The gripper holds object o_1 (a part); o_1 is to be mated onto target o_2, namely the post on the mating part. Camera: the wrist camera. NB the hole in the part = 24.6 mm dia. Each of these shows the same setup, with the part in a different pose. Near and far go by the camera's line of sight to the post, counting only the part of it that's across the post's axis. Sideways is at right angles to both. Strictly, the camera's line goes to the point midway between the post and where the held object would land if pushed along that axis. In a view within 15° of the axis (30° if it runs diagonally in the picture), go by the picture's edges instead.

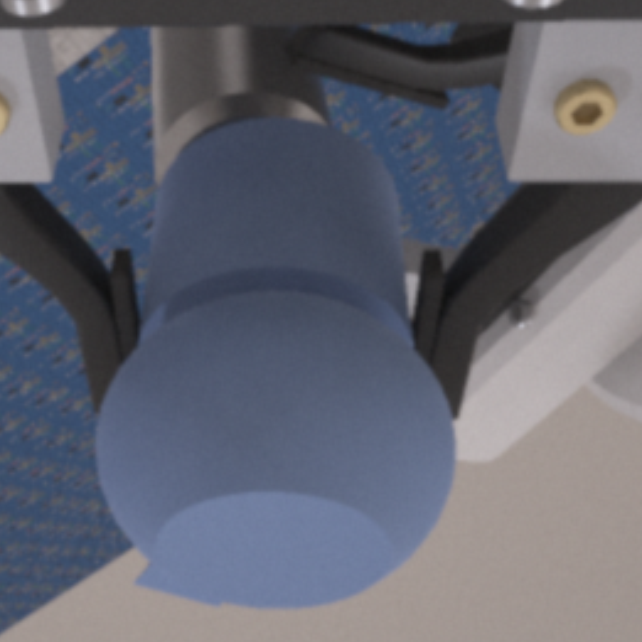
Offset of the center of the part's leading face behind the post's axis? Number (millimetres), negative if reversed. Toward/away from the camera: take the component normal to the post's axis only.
-0.6
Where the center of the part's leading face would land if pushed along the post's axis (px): (270, 172)

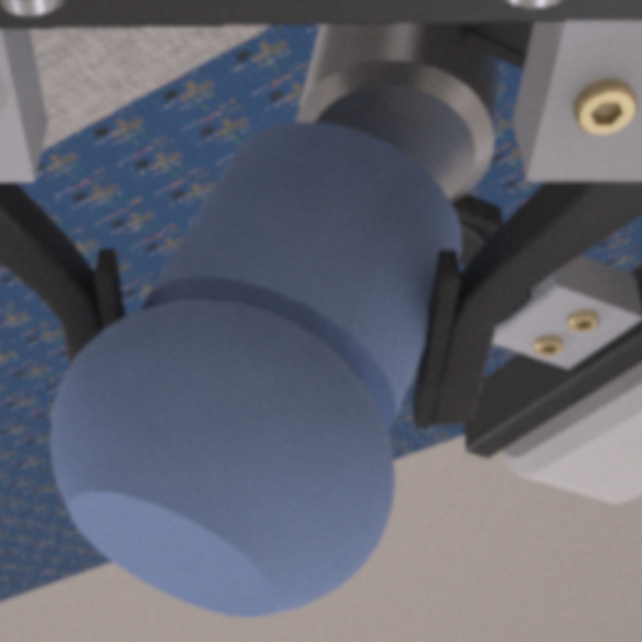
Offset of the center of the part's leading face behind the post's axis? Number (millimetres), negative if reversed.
4.0
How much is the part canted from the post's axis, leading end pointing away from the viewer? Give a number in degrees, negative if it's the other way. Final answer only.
-5
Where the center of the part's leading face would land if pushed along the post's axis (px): (348, 171)

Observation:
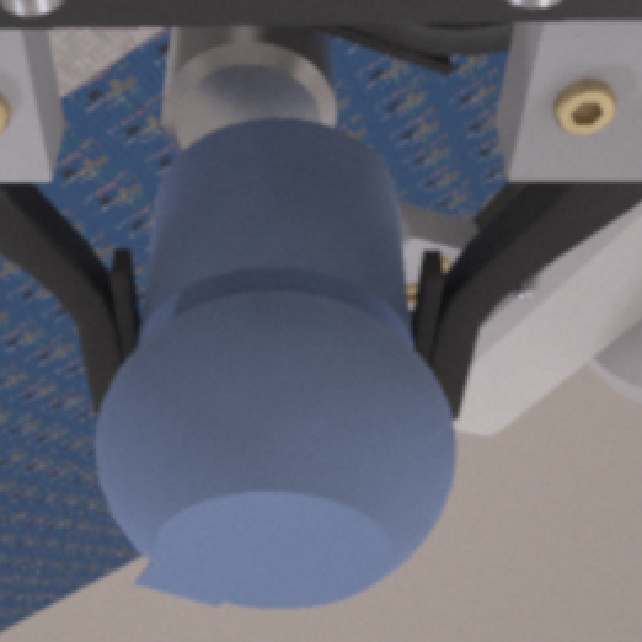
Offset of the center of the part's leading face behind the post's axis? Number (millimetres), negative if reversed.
-1.4
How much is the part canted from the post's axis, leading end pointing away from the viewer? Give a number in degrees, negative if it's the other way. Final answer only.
0
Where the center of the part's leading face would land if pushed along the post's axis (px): (276, 118)

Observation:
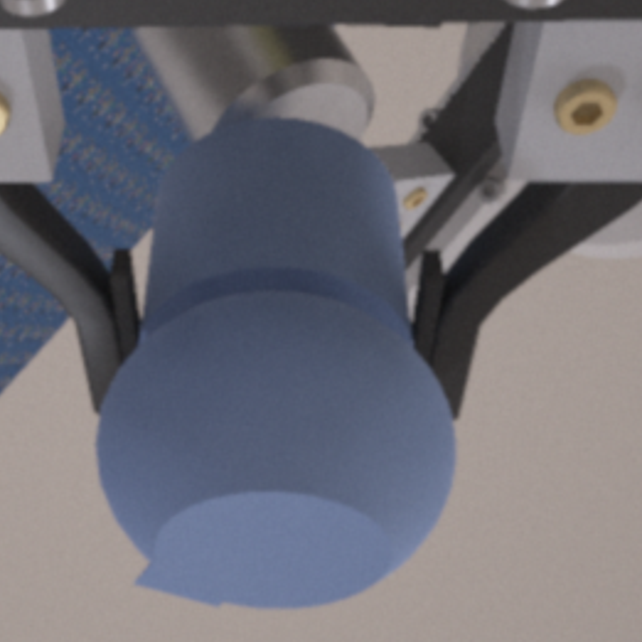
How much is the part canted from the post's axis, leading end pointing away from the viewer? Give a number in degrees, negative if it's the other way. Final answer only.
18
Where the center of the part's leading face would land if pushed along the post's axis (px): (249, 166)

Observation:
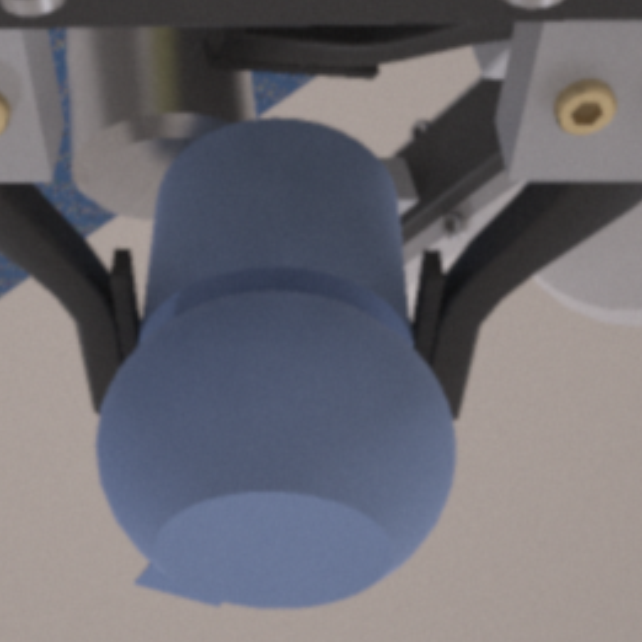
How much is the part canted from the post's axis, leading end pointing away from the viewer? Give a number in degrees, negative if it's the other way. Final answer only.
19
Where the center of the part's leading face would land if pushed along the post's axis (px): (270, 170)

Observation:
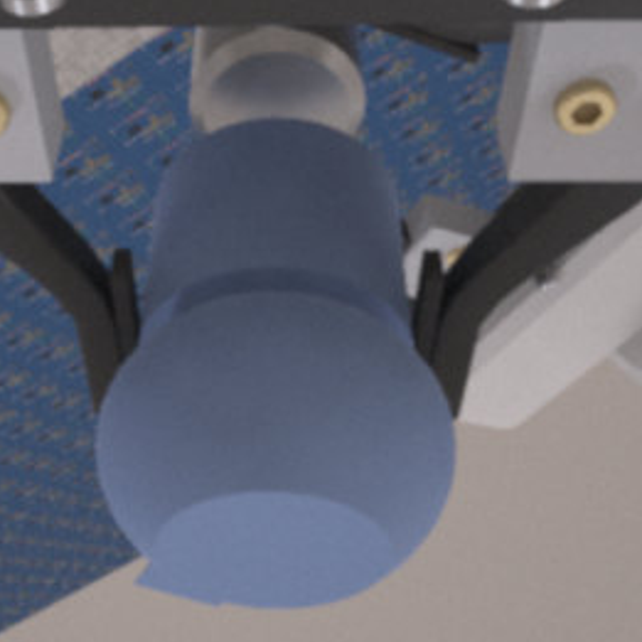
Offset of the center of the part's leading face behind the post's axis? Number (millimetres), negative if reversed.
0.0
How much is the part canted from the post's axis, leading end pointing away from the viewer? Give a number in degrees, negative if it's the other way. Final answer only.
0
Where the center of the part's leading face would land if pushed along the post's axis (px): (276, 114)

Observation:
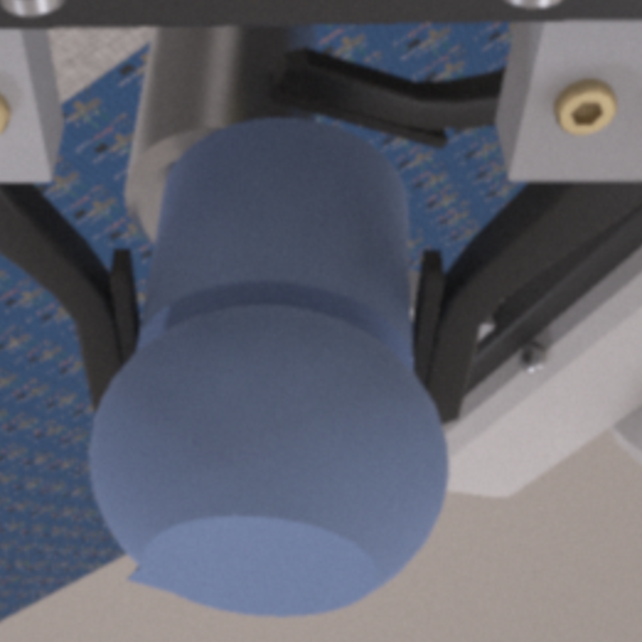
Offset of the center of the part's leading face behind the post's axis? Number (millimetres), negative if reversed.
-2.2
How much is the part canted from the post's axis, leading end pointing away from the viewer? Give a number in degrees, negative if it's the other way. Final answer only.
-2
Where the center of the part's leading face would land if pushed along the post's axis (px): (283, 205)

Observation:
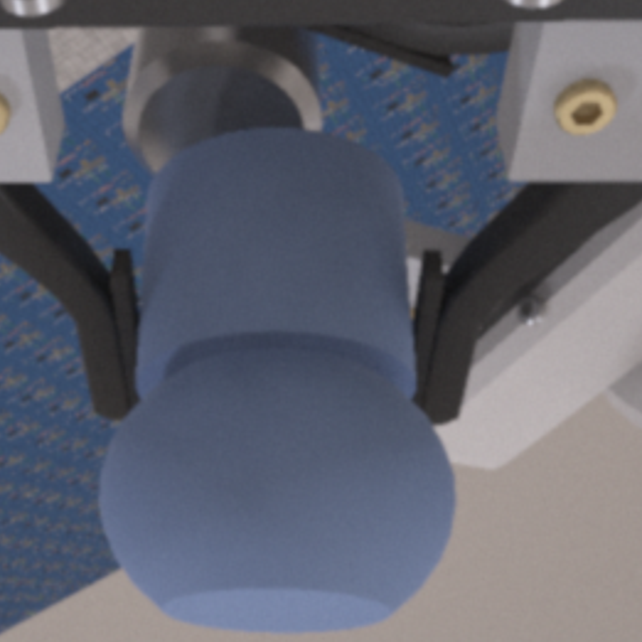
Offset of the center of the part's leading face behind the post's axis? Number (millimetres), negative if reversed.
3.5
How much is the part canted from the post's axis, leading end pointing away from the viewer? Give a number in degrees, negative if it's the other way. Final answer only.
-15
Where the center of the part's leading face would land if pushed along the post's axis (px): (274, 161)
